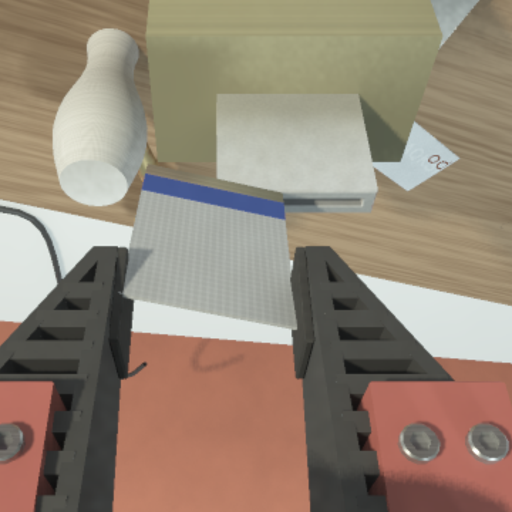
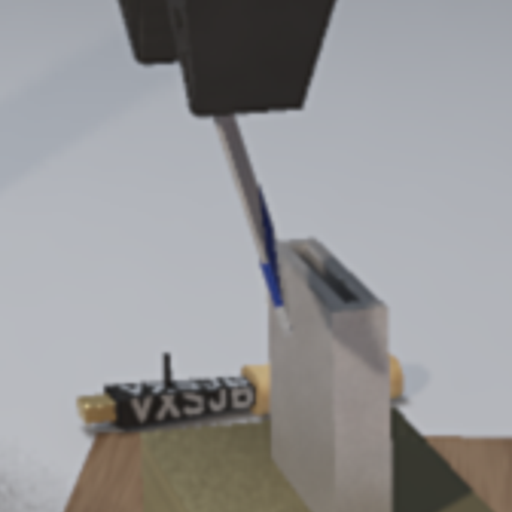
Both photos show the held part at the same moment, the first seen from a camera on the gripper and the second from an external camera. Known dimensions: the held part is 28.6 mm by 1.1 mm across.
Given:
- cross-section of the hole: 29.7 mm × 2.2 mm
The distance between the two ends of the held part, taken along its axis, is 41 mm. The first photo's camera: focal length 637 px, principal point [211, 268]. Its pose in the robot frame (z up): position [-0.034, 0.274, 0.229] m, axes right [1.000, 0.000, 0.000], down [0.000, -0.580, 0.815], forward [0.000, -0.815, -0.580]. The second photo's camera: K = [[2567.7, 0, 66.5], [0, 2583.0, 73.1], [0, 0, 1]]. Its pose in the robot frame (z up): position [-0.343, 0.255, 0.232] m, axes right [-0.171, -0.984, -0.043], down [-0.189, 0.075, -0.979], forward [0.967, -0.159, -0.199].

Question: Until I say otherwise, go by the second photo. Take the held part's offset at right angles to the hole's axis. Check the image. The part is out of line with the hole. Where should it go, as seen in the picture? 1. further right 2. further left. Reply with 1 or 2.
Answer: 1

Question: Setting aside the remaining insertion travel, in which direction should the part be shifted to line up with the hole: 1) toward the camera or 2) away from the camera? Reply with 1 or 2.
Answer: 2

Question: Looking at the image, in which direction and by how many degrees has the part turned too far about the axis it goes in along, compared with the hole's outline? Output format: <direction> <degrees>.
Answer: clockwise 13

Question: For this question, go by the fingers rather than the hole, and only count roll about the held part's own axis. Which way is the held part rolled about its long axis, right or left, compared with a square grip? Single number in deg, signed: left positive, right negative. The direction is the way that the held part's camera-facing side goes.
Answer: 13

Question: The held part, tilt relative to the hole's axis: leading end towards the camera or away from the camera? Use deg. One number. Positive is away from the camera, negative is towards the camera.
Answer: 6
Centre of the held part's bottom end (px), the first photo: [215, 180]
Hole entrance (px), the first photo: [295, 202]
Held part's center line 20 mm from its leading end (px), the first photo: [212, 236]
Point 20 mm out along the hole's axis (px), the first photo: [303, 277]
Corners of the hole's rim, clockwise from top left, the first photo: [229, 199], [363, 199], [361, 206], [229, 206]
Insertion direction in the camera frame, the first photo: [0.00, -0.81, 0.58]
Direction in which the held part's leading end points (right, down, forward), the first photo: [0.03, -0.61, 0.79]
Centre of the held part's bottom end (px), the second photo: [283, 293]
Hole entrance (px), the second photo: [324, 271]
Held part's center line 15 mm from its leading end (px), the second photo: [248, 187]
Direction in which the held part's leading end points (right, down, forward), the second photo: [0.32, 0.91, 0.26]
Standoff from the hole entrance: 3 mm
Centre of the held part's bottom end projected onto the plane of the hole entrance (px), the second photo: [283, 315]
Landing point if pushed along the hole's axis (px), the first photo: [215, 170]

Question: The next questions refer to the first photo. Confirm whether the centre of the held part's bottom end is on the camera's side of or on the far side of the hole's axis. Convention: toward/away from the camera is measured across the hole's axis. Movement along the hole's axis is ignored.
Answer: Camera's side
